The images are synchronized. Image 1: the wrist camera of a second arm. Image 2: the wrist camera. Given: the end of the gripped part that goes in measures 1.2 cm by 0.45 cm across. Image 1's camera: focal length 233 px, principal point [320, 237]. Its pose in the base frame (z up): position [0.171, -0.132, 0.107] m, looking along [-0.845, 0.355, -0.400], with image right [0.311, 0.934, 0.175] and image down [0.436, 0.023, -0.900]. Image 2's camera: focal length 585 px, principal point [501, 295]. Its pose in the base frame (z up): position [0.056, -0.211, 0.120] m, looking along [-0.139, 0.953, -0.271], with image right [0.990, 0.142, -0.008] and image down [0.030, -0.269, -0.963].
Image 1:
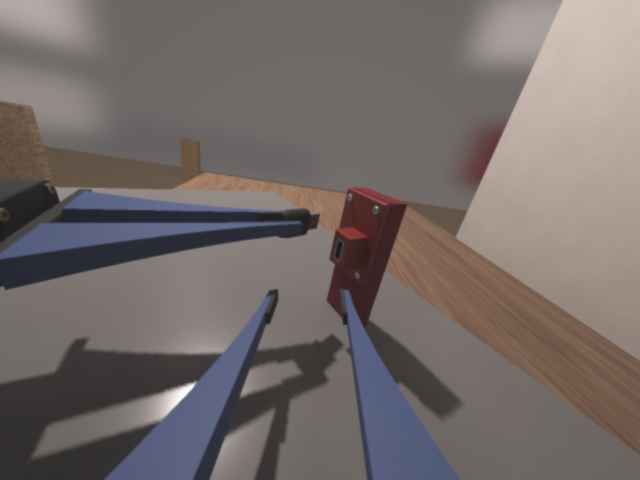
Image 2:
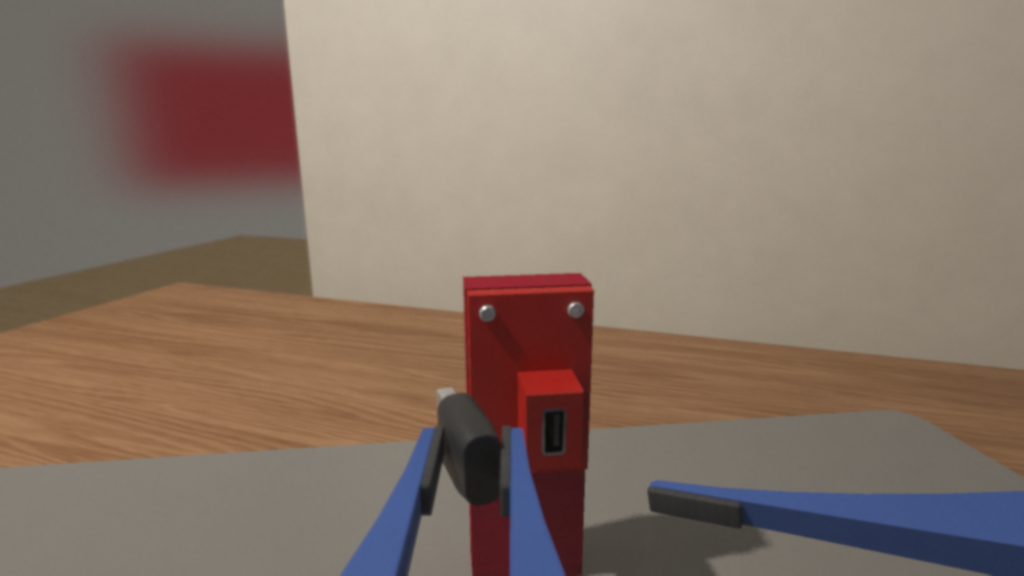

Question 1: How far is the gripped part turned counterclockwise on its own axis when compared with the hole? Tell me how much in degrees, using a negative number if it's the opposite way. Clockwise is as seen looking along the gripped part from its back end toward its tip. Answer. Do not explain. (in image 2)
0
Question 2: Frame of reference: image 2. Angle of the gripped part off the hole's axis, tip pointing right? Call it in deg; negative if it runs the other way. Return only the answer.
-14
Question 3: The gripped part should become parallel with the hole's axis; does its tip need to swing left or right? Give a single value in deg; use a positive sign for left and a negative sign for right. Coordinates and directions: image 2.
-14
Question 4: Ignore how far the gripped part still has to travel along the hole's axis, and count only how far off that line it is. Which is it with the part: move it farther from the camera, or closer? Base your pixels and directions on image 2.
Move it farther from the camera, 14.6 mm.
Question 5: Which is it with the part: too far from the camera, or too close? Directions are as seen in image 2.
Too close to the camera, 14.6 mm.
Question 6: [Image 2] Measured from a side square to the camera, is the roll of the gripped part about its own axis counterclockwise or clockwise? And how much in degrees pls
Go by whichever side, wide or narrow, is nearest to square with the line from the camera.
clockwise, 27 degrees
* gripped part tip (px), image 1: [316, 220]
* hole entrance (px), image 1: [338, 250]
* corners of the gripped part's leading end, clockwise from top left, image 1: [316, 211], [320, 213], [317, 228], [312, 226]
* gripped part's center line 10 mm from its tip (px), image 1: [306, 221]
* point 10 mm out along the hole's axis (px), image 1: [326, 251]
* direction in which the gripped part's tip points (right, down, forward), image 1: [0.68, -0.15, 0.72]
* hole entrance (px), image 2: [554, 432]
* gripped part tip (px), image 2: [444, 409]
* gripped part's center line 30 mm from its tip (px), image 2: [478, 463]
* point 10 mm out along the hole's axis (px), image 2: [561, 451]
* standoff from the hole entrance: 0.8 mm
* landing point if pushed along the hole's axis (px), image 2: [444, 407]
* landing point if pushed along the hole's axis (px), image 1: [317, 220]
